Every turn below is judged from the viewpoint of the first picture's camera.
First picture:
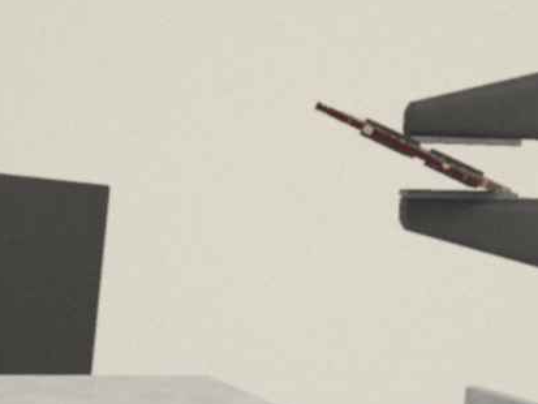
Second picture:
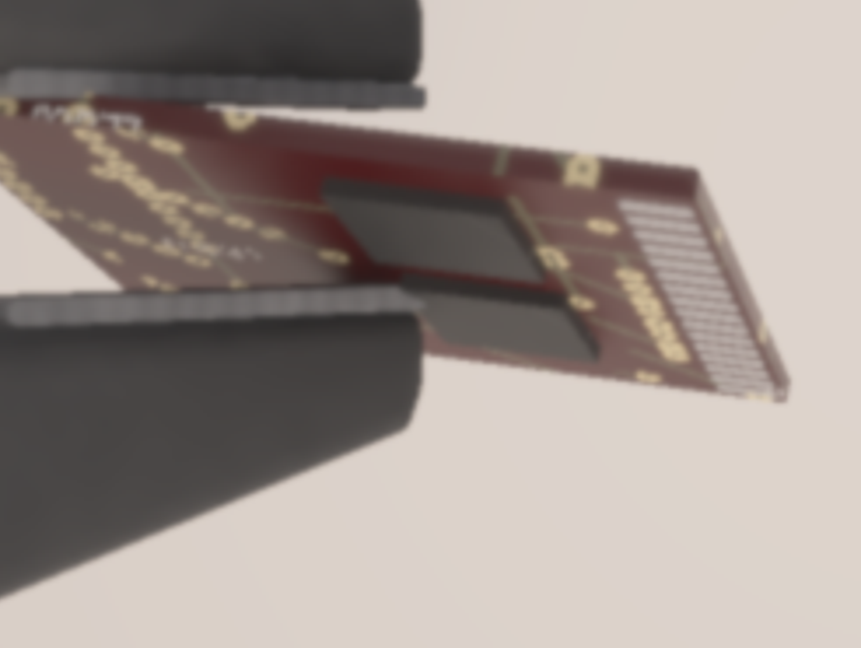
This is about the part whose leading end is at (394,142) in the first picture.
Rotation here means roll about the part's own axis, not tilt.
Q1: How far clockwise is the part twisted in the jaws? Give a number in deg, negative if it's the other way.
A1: +21

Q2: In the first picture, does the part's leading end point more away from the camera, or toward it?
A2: Toward
